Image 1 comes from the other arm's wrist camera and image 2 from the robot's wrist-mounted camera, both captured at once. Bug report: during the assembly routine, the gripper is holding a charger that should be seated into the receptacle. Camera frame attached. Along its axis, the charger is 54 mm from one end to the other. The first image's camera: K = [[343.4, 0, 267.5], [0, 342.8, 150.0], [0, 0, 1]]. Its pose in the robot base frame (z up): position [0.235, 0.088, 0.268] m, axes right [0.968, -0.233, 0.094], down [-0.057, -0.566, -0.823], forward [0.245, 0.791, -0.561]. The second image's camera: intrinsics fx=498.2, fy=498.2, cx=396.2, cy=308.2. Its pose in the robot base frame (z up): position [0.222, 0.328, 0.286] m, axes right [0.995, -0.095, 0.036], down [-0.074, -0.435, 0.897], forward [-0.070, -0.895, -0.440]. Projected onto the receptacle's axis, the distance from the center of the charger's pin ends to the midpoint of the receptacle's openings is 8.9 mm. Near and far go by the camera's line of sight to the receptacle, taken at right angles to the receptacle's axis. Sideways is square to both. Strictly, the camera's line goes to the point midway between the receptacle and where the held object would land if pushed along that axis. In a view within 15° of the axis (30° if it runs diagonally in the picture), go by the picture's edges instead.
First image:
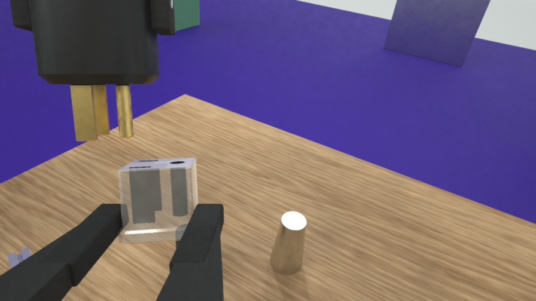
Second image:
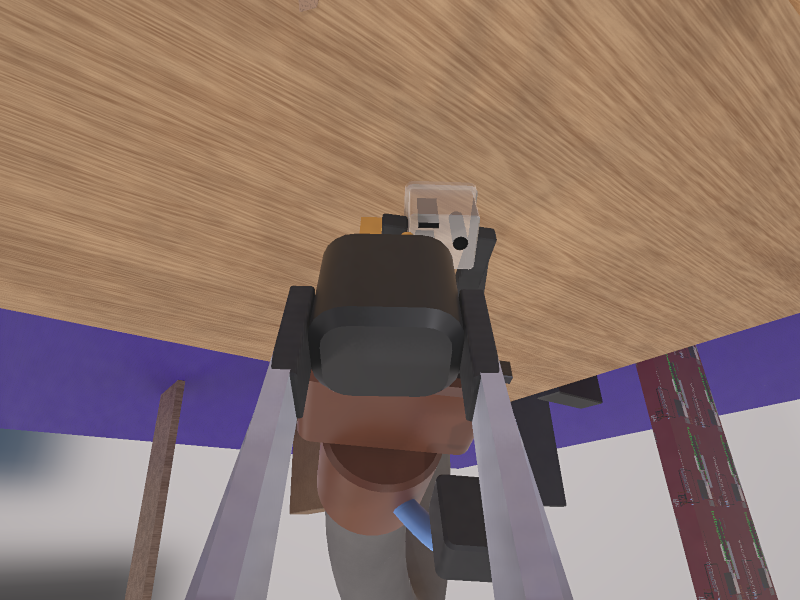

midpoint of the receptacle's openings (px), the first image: [160, 163]
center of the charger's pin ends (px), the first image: [109, 137]
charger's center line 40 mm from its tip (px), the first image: [98, 18]
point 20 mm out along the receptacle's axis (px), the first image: [156, 104]
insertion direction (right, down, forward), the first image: [0.02, 0.99, 0.14]
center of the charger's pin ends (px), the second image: [388, 237]
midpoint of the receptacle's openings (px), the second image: [442, 243]
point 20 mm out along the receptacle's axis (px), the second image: [447, 276]
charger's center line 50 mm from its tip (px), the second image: [386, 351]
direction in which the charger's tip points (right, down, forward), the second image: [0.00, -0.64, 0.77]
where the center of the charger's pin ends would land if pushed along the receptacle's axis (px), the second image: [389, 223]
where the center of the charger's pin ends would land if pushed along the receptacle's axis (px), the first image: [111, 162]
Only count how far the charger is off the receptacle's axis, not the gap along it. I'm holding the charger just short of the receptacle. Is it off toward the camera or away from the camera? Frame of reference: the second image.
It's off toward the camera.
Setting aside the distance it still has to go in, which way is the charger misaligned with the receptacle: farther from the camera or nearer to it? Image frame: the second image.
Nearer
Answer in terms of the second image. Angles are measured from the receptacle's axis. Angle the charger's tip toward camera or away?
away
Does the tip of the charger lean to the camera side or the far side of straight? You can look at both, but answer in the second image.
It leans to the camera side, by 3°.
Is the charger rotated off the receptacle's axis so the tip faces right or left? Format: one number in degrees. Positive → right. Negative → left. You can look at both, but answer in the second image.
-1
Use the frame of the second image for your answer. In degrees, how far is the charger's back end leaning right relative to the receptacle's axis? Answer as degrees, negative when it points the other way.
1
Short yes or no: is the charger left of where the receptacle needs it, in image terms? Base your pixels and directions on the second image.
Yes
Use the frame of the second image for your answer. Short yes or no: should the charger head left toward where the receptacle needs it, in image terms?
No
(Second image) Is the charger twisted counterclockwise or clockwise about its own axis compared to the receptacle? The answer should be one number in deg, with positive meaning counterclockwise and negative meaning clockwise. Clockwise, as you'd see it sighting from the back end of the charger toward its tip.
0
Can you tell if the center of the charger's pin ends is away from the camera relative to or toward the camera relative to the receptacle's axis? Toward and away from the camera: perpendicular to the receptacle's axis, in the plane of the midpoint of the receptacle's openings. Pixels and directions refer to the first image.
away
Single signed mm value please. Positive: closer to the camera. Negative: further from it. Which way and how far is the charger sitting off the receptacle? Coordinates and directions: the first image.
-10.8
